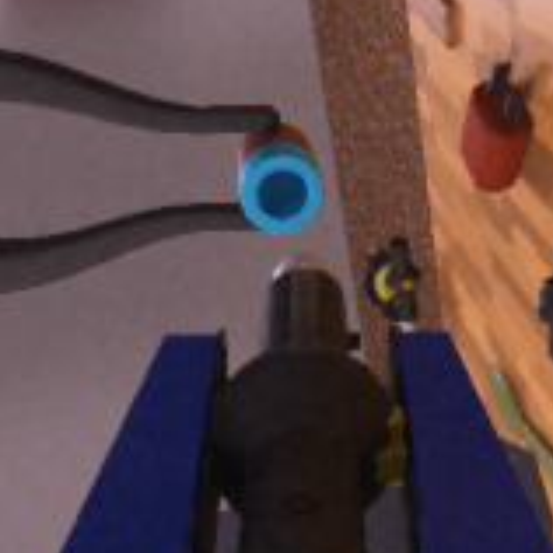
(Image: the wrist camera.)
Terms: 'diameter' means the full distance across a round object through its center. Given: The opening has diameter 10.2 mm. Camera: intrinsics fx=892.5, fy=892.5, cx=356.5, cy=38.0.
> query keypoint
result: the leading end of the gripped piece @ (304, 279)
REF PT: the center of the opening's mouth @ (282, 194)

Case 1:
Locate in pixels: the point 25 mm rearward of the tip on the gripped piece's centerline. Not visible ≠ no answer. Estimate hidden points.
(303, 375)

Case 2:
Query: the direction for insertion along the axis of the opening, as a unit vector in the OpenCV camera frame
[-0.15, -0.17, 0.97]

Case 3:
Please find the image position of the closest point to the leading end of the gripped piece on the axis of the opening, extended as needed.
(305, 307)

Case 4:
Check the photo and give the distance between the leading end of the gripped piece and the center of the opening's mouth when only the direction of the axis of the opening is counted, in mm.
48.4

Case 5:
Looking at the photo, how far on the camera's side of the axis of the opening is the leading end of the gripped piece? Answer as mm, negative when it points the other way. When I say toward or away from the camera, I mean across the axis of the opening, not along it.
4.3

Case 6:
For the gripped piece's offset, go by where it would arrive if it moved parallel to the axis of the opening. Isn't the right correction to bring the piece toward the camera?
No

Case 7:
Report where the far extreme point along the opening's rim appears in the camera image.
(287, 217)

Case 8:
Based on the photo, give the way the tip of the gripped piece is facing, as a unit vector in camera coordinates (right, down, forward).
[-0.05, -0.18, 0.98]

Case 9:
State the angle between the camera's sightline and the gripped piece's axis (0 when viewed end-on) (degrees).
26

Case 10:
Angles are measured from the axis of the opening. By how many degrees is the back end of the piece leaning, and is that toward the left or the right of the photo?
6°, toward the left.

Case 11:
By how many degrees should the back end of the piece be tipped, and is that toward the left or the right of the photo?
6°, toward the right.

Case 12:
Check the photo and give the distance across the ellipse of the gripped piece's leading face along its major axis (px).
59

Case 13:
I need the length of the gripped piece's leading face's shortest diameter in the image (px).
54

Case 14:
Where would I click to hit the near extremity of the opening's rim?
(277, 170)

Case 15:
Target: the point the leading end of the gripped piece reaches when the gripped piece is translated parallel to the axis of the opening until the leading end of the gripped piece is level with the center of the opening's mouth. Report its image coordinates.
(282, 173)

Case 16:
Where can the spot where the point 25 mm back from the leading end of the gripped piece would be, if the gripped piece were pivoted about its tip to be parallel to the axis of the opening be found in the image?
(324, 372)

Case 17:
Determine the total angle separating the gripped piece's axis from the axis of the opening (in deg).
6
